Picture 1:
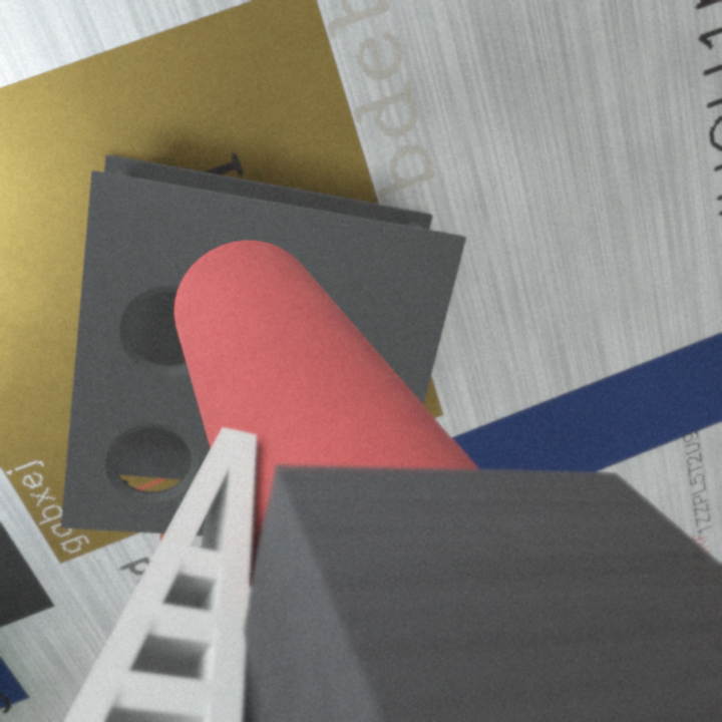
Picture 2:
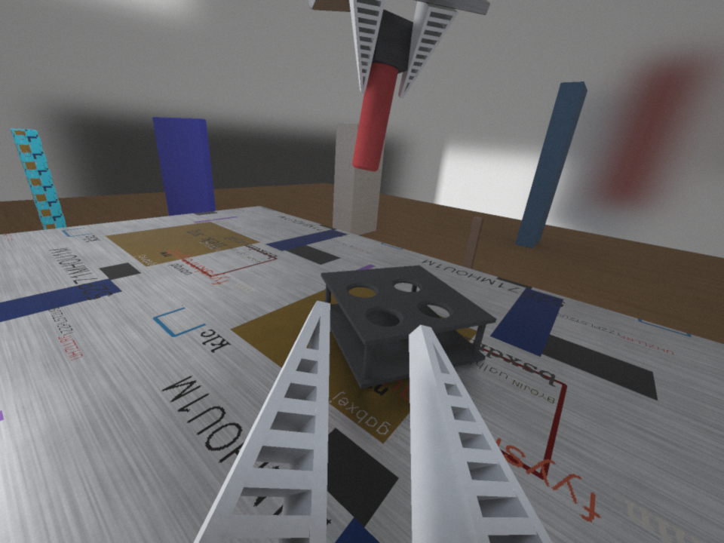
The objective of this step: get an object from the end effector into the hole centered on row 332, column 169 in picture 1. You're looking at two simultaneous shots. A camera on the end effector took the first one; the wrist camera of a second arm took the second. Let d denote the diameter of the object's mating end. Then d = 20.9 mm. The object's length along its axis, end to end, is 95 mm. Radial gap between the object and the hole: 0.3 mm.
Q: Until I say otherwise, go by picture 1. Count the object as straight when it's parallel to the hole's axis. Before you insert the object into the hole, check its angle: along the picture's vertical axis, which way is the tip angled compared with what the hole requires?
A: Up

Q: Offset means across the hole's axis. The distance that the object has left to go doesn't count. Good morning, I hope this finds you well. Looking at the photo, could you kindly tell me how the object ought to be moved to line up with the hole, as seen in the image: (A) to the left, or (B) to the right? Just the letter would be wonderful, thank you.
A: A

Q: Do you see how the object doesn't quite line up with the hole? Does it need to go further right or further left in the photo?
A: It needs to go further left.

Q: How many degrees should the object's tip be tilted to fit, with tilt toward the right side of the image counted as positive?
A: 7°

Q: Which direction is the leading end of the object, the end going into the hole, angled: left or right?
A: left

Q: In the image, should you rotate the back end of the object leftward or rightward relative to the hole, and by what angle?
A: Leftward, 7°

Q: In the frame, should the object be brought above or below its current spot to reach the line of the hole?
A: Below

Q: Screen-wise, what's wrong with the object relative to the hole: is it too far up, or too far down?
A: It's too far up on the screen.

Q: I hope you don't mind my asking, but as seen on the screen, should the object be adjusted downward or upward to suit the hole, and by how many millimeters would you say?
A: Downward, 33.4 mm
